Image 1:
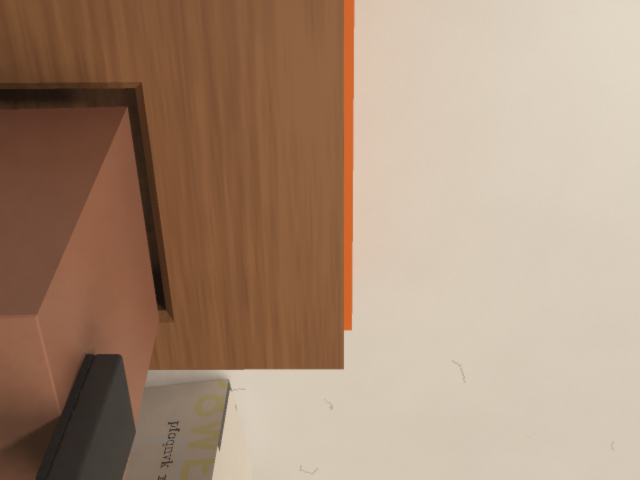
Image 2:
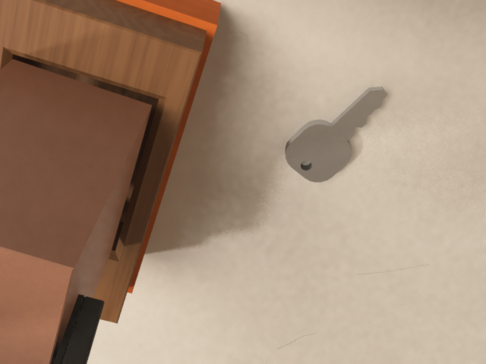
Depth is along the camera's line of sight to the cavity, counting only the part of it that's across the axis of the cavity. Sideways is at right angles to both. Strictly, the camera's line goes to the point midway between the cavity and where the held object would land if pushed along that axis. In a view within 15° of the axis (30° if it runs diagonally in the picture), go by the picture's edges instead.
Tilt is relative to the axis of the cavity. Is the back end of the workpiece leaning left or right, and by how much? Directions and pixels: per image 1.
Right, 2°
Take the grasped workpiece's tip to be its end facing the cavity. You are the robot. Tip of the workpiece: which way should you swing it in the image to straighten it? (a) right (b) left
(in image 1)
a
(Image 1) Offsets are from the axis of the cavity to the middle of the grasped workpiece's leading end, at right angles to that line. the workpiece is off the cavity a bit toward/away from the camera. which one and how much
away, 1.1 mm
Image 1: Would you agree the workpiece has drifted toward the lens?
No
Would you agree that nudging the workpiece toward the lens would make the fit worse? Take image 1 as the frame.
No
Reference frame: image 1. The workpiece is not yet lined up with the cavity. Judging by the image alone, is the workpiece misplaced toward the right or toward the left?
Toward the right
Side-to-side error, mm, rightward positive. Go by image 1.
0.8 mm
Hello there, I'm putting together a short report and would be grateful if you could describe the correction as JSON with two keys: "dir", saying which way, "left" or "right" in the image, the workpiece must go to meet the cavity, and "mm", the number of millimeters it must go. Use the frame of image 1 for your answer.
{"dir": "left", "mm": 0.8}
